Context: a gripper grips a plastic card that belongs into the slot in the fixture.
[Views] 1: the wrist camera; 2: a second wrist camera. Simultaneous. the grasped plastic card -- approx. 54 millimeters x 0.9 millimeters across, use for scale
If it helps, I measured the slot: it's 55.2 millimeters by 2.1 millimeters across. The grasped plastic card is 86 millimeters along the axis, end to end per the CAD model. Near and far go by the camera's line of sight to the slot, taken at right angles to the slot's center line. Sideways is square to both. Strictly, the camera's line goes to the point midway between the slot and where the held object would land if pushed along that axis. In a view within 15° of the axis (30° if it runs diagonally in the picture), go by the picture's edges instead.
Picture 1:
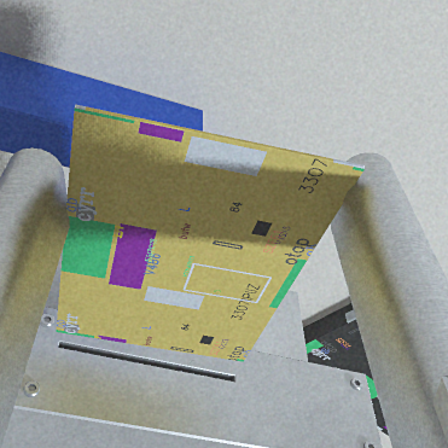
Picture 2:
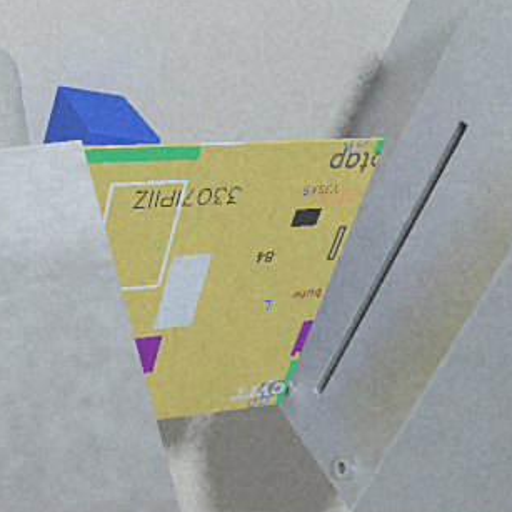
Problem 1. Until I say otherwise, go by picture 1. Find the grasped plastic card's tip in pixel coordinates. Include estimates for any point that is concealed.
[151, 346]

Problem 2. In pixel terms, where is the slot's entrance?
[150, 362]

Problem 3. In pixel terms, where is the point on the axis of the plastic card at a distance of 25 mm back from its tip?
[166, 302]

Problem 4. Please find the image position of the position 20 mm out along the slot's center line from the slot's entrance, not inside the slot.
[172, 324]

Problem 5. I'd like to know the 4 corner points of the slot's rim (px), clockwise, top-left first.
[60, 341], [234, 375], [234, 381], [59, 347]

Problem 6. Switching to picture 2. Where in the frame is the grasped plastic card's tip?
[327, 283]

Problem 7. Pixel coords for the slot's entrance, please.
[383, 270]

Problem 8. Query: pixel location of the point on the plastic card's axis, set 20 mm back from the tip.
[225, 292]

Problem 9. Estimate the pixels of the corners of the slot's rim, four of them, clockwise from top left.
[457, 122], [466, 127], [320, 394], [315, 388]

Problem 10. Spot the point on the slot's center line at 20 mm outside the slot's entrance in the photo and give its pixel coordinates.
[284, 255]

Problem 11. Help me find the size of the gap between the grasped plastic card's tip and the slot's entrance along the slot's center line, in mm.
11 mm

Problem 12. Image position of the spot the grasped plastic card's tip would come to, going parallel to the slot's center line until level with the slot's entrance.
[382, 291]

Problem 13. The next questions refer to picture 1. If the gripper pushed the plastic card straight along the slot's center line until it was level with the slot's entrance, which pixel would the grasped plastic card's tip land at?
[140, 366]

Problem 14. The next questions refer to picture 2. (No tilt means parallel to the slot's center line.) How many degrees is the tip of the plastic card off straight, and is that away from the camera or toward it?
3°, away from the camera

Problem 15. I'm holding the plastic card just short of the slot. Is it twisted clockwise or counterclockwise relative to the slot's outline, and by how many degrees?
Clockwise, 2 degrees.

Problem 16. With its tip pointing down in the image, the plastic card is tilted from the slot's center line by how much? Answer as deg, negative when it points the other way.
-11

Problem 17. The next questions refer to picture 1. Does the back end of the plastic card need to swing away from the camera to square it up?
Yes

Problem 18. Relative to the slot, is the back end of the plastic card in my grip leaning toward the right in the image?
No

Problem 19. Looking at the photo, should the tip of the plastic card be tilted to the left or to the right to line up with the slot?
To the left.
